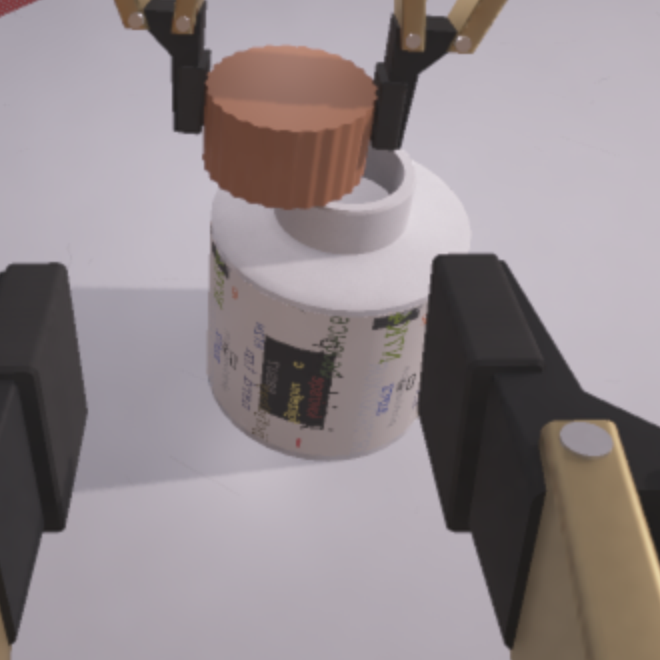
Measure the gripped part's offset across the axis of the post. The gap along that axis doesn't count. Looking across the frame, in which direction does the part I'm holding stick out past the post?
To the left.
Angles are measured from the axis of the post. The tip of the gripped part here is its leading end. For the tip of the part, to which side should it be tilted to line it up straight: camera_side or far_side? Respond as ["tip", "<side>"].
["tip", "far_side"]
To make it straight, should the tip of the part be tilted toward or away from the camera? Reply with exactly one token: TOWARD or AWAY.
AWAY
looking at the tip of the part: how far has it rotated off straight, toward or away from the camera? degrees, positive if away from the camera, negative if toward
-3.4°
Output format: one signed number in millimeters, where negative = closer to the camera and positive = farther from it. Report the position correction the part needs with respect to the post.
11
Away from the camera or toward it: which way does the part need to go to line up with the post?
away
